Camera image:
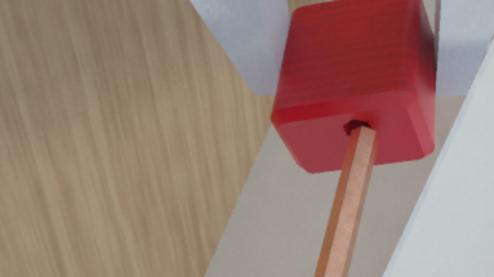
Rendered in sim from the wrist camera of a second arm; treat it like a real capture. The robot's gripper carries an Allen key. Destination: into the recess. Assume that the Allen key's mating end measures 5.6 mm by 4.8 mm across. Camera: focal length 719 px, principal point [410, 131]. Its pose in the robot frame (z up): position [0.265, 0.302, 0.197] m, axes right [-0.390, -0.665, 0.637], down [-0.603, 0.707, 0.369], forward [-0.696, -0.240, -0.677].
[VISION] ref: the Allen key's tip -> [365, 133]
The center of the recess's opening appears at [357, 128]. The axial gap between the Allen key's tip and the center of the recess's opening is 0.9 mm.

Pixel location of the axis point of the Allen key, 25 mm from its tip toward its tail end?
[337, 251]
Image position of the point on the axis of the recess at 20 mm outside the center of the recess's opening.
[348, 216]
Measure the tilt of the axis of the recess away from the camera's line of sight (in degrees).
50 deg
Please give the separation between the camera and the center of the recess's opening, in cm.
13.9 cm
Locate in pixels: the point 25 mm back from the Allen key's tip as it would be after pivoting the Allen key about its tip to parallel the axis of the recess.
[355, 246]
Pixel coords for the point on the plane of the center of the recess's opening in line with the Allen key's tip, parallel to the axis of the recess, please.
[366, 129]
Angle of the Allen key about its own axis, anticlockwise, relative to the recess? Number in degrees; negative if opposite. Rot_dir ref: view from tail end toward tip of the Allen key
-4
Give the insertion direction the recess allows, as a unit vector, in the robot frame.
[0.00, -0.72, -0.70]
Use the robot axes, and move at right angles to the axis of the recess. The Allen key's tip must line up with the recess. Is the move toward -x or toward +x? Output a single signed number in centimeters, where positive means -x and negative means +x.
-0.1
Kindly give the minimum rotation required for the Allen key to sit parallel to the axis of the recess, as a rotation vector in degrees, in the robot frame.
[9, 2, -2]
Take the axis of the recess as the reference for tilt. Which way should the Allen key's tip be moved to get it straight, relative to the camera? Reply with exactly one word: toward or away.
away
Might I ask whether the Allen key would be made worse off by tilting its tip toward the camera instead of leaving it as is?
Yes
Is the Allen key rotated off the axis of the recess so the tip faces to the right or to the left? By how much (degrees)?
right, 7 deg
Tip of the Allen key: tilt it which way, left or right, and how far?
7° to the left
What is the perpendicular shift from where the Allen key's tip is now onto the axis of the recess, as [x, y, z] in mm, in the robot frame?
[0.8, 1.0, -1.1]
